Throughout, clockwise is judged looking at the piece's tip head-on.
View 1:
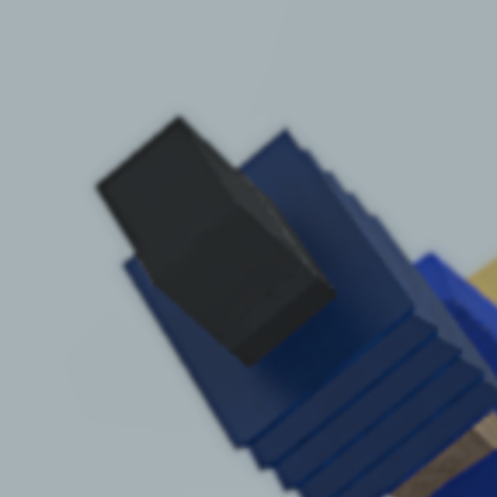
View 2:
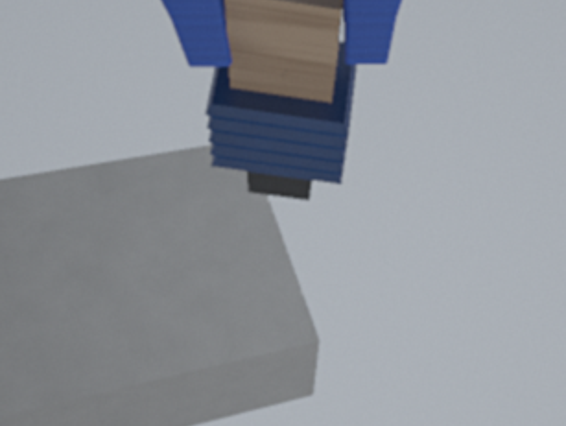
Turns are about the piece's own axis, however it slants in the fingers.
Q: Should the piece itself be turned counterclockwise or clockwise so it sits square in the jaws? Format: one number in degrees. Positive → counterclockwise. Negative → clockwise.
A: -8
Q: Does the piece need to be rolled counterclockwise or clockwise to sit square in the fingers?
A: Clockwise
